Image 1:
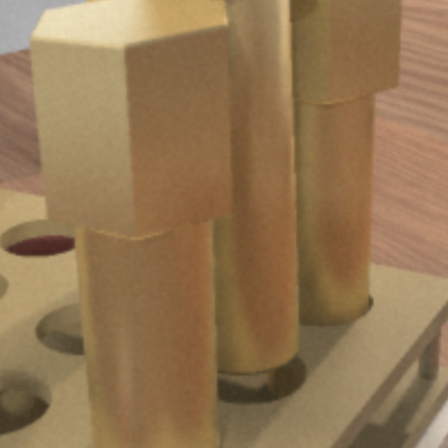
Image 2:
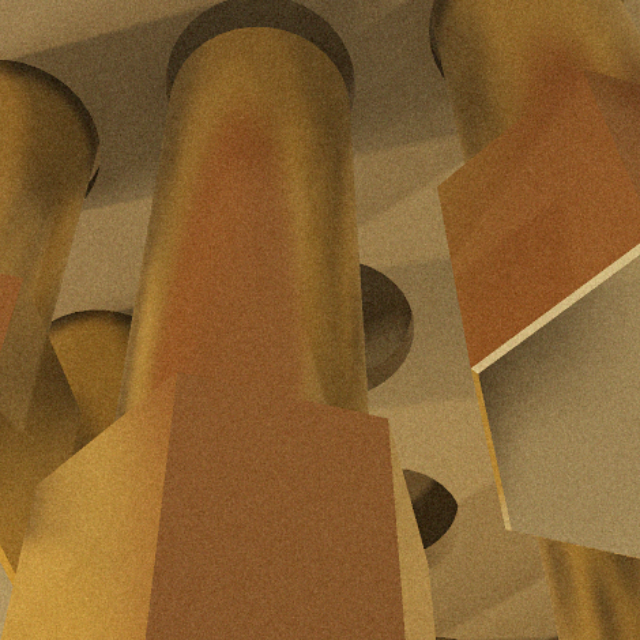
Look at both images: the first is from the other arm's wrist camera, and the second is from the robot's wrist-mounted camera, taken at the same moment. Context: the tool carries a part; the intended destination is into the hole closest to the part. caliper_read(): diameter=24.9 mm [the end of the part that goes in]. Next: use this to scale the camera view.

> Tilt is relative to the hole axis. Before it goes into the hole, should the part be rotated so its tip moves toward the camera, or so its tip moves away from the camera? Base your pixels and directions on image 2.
It should be rotated so its tip moves away from the camera.
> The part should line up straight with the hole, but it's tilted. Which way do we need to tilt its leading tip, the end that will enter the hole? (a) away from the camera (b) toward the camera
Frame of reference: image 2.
a
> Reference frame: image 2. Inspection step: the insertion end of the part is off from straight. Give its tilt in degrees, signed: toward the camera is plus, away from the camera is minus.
2°
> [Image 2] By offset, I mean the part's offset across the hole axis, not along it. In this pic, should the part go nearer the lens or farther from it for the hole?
Nearer
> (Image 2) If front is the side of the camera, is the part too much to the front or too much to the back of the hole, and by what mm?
Too much to the back, 0.6 mm.
